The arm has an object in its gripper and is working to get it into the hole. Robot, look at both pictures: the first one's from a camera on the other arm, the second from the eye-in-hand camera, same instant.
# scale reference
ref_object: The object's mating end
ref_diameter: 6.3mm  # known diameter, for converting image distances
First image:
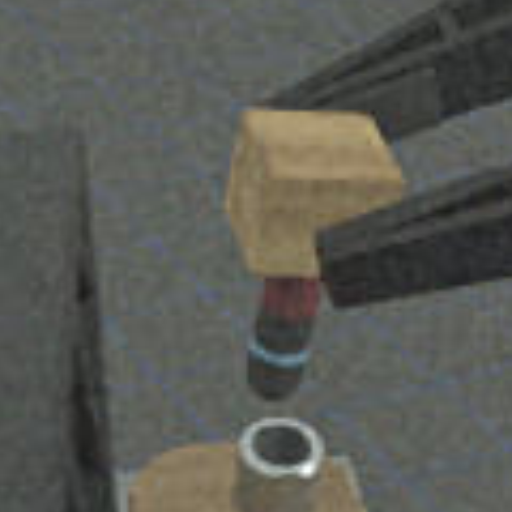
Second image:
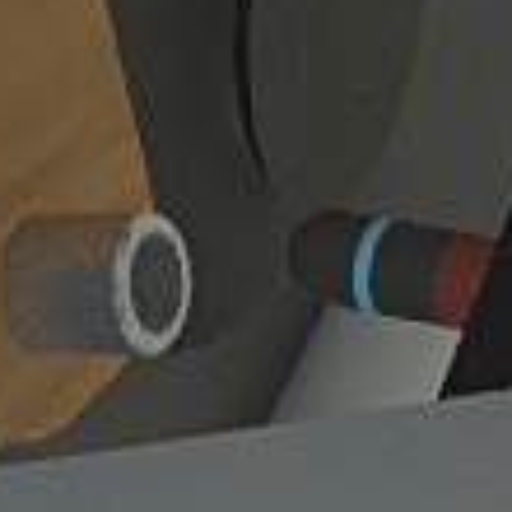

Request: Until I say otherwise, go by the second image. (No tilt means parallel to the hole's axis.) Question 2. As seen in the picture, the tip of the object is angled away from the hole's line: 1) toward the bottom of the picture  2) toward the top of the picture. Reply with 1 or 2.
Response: 2

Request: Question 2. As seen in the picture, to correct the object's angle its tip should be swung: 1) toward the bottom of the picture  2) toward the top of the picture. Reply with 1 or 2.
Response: 1

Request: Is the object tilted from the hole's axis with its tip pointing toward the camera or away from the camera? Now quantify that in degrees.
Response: Away, 2°

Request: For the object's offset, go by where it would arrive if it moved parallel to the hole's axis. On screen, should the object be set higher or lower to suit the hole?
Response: lower

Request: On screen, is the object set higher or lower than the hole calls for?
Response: higher

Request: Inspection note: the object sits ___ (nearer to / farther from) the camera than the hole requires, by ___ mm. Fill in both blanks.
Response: Farther from, 2.0 mm

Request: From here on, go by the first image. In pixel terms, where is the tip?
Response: (268,395)

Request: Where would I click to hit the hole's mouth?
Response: (281,445)

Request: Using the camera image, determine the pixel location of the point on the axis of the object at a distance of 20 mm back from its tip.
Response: (303,236)

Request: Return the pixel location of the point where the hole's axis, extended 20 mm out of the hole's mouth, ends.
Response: (301,311)

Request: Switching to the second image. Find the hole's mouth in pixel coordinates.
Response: (156,282)

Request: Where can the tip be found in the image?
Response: (293,248)

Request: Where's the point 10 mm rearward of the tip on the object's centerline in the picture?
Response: (429,274)

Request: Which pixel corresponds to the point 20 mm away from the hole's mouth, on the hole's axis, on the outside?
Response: (437,277)

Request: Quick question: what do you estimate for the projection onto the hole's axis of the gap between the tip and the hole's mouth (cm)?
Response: 0.90 cm

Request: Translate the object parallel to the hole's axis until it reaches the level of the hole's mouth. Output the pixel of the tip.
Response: (171,251)

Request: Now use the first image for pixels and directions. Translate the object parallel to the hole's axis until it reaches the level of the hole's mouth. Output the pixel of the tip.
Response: (260,453)

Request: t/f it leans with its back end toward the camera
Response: false

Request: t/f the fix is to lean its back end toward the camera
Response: true
